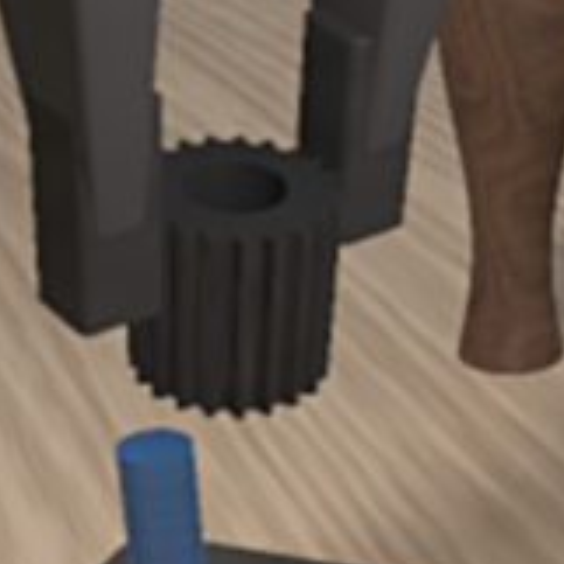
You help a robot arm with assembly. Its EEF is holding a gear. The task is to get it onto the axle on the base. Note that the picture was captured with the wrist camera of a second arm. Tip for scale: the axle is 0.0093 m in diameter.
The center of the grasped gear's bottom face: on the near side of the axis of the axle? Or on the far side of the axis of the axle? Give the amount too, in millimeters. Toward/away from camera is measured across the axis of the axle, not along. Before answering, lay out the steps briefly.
Leading end at (229, 359), axle at (154, 445)
Gap along the axis ≈ 4.2 mm
Pushed straight on, it lands at (231, 390)
Its miss has a component of 47.2 px to the far side
Scale that way ≈ 3.58 px/mm
Offset = 47.2 / 3.58 = 13.2 mm
Answer: 13.2 mm to the far side
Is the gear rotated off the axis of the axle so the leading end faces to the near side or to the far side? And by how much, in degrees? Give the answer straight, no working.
11 degrees to the far side
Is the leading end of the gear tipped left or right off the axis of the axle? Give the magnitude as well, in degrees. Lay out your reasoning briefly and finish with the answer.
Leading end at (229, 359)
20 mm back along its center line: (234, 213)
If it were straight, that would be at (215, 199)
The difference has a component of 16.6 px right
At about 8.72 px/mm, that's 16.6 / 8.72 = 1.9 mm
Its top leans asin(1.9 / 20) = 5° that way, so its leading end points left
Answer: 5 degrees left
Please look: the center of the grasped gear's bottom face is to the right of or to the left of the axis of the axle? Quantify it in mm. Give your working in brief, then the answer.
Leading end at (229, 359), axle at (154, 445)
Gap along the axis ≈ 4.2 mm
Pushed straight on, it lands at (231, 390)
Its miss has a component of 82.7 px right
Scale that way ≈ 8.37 px/mm
Offset = 82.7 / 8.37 = 9.9 mm
Answer: 9.9 mm right
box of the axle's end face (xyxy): [114, 427, 193, 463]
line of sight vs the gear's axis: 56 degrees
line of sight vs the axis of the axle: 64 degrees
